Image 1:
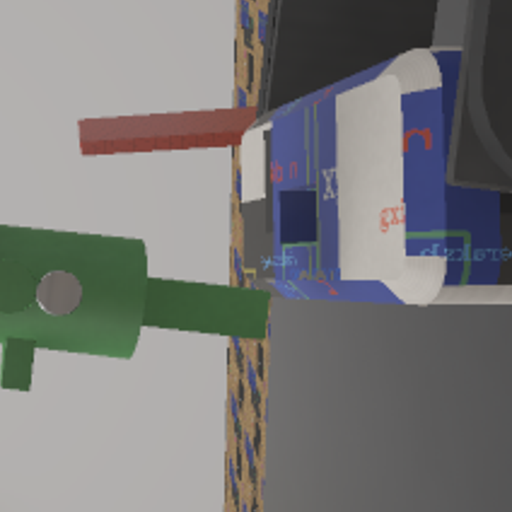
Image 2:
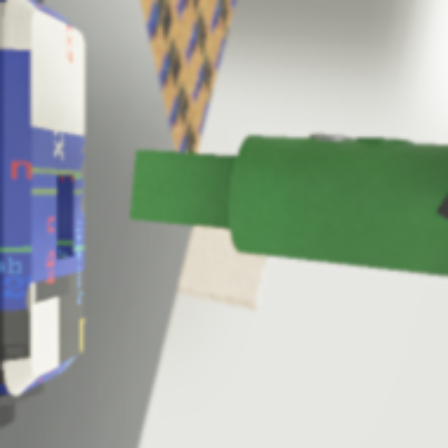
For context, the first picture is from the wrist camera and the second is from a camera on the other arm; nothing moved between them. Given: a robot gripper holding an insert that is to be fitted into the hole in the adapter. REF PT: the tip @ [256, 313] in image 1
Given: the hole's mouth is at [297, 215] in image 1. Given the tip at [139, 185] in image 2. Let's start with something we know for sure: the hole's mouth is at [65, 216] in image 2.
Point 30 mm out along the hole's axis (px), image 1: [13, 219]
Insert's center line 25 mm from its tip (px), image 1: [11, 285]
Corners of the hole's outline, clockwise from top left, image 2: [57, 174], [73, 175], [73, 256], [57, 260]
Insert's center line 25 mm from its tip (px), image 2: [370, 204]
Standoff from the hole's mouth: 5.8 mm
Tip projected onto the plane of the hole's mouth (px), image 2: [92, 185]
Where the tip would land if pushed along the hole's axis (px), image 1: [314, 312]

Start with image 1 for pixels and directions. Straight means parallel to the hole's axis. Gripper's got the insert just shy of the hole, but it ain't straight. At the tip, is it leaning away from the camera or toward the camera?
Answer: Toward

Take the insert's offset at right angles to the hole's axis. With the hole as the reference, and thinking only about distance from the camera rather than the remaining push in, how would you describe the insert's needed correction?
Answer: Further from the camera

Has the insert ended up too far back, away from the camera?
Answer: No

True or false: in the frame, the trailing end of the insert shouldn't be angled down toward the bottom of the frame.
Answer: False

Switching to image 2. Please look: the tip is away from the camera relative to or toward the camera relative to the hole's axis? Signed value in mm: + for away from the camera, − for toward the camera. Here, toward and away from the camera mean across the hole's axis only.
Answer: 10.2
